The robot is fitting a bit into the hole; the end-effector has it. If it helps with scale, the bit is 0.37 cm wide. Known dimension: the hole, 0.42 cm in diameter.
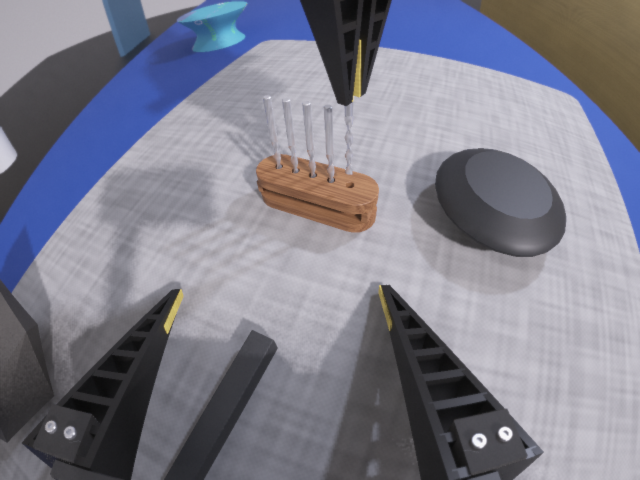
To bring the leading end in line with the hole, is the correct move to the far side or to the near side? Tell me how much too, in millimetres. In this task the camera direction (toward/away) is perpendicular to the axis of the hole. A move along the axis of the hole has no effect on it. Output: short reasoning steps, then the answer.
Leading end at [348, 173], hole at [349, 184]
Gap along the axis ≈ 9.1 mm
Pushed straight in, it lands at [348, 187]
Its miss has a component of 2.9 px to the near side
Scale that way ≈ 1.42 px/mm
Offset = 2.9 / 1.42 = 2.0 mm
Final answer: far side, 2.0 mm

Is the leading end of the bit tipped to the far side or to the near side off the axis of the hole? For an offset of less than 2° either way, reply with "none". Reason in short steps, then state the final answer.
If it were straight, the bit would be seen about 49° from end-on
It's seen about 52° from end-on
Its rear end leans 52 - 49 = 3° to the far side, so its leading end points to the near side
Final answer: near side

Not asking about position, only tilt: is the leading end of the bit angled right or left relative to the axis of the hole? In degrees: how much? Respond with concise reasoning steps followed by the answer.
Leading end at [348, 173]
30 mm back along its center line: [348, 115]
If it were straight, that would be at [348, 117]
The difference has a component of 0.0 px left
At about 2.49 px/mm, that's 0.0 / 2.49 = 0.0 mm
Its rear end leans asin(0.0 / 30) = 0° that way
Final answer: 0°
